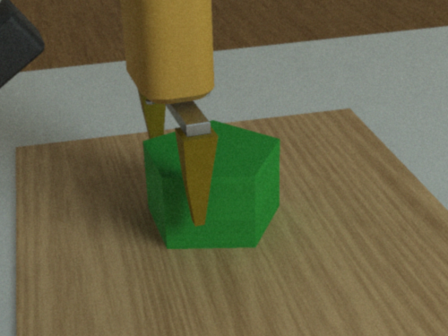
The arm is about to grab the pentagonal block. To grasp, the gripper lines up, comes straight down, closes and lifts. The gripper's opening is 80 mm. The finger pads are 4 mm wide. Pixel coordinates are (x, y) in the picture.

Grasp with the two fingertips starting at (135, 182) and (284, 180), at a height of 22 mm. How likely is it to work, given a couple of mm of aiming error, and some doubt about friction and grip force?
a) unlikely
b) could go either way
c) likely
c
